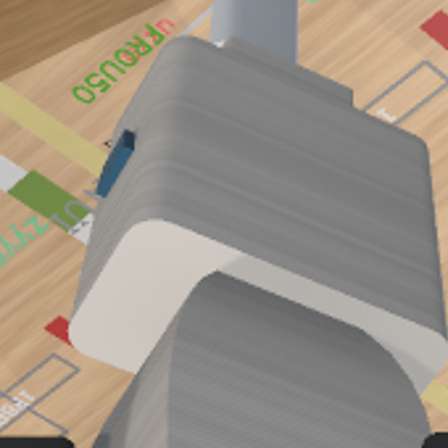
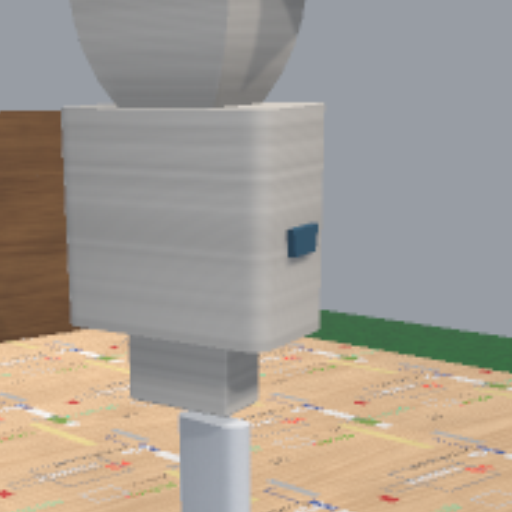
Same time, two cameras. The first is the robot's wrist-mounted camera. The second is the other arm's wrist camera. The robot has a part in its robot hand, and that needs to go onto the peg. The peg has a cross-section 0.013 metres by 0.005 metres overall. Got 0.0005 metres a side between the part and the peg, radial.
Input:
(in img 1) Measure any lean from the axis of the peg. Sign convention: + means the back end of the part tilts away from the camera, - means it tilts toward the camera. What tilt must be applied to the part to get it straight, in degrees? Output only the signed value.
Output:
+4

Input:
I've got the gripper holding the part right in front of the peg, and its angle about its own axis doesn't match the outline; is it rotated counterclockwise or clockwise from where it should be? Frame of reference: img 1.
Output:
It's rotated 14° counterclockwise from where it should be.

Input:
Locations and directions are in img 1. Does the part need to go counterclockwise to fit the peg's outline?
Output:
No

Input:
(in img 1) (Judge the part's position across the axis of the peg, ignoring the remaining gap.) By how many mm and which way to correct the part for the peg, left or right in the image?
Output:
2.9 mm left

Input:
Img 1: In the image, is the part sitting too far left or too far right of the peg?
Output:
Right
